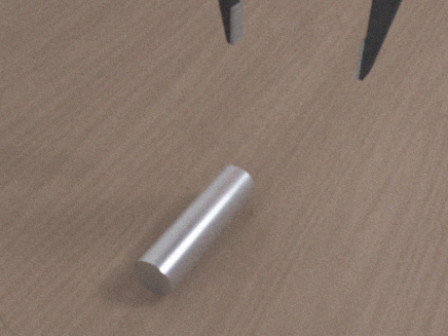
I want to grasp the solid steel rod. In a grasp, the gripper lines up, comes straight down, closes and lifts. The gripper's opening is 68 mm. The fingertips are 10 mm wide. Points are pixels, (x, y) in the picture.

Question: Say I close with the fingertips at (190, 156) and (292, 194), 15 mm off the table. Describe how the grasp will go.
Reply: It slips out of the fingers as they lift.
